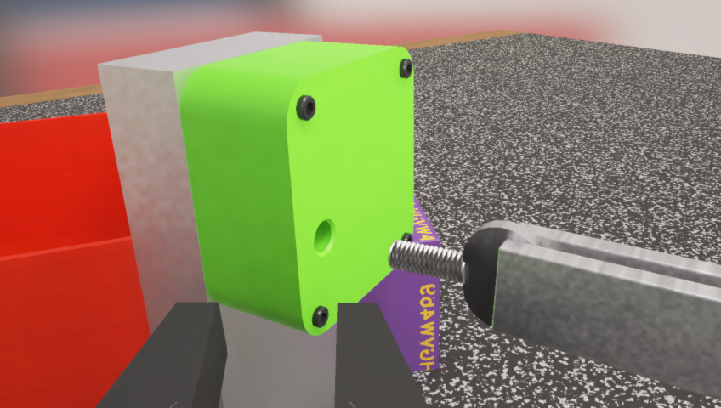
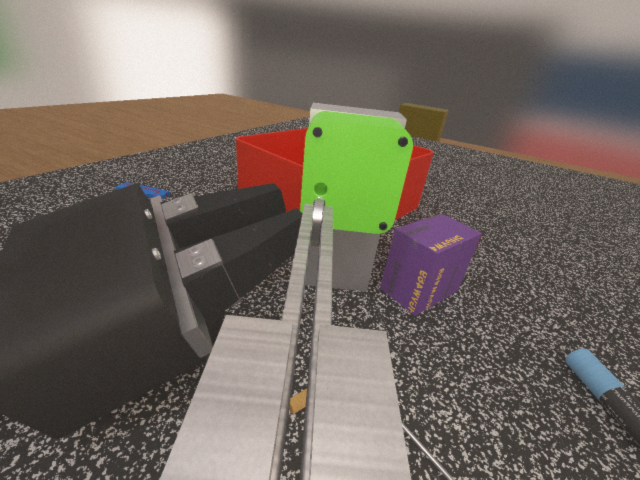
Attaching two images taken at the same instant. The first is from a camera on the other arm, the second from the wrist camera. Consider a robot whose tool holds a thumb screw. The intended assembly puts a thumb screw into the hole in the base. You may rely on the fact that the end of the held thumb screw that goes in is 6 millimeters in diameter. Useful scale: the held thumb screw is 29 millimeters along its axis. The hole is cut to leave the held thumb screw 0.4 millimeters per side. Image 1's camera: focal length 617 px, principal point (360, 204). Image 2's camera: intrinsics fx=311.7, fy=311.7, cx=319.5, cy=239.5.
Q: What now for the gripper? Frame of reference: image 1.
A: It's lined up and straight, so guide it straight in.
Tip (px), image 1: (394, 253)
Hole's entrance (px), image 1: (324, 237)
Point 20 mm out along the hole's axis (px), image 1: (410, 258)
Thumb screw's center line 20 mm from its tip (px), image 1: (491, 273)
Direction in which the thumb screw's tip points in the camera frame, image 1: [-0.85, -0.14, 0.50]
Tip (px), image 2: (319, 202)
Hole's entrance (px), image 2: (320, 189)
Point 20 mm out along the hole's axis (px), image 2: (318, 206)
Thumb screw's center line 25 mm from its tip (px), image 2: (316, 226)
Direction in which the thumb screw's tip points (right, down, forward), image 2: [0.04, -0.48, 0.88]
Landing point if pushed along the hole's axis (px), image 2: (320, 189)
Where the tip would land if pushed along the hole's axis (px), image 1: (325, 237)
